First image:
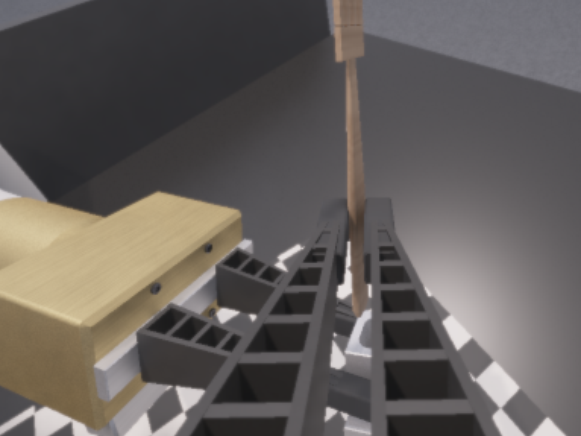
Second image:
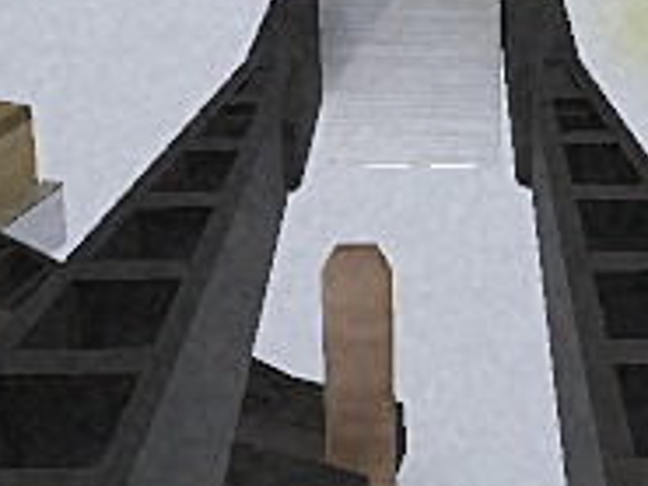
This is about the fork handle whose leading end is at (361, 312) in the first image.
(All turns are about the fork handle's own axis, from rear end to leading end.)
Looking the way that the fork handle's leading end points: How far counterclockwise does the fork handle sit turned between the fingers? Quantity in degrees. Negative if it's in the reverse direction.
-20

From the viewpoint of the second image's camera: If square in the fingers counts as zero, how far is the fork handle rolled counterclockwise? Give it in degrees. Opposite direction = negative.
20
